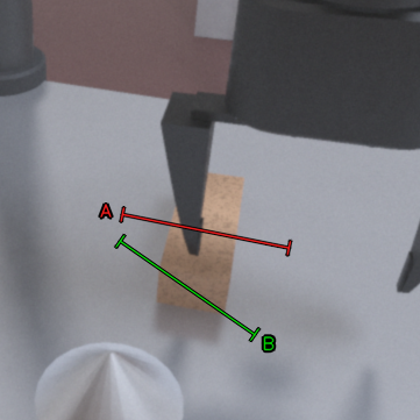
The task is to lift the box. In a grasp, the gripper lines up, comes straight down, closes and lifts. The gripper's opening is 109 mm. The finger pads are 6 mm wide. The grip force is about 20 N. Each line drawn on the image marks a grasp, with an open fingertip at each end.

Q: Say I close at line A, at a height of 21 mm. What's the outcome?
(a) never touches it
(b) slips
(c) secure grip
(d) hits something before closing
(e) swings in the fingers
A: c
